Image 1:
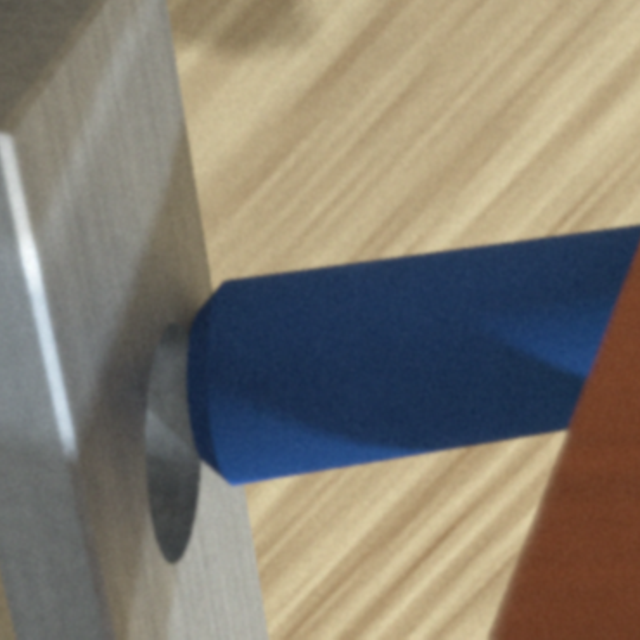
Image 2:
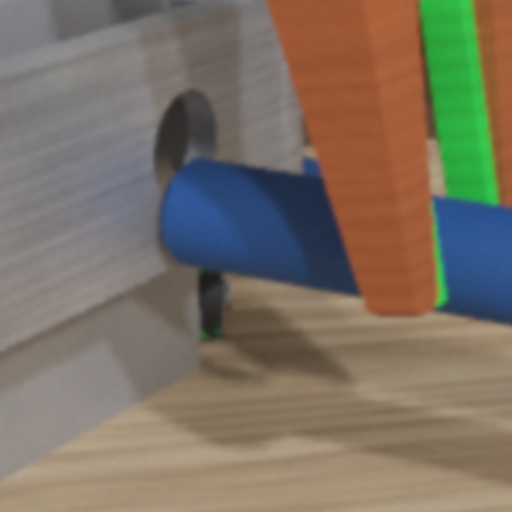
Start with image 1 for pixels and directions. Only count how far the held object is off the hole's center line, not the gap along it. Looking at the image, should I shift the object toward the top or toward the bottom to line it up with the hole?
Shift it toward the bottom of the image.
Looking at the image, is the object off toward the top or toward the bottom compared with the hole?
It's off toward the top of the image.
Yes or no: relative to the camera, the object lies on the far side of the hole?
Yes
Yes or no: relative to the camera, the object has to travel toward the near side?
Yes
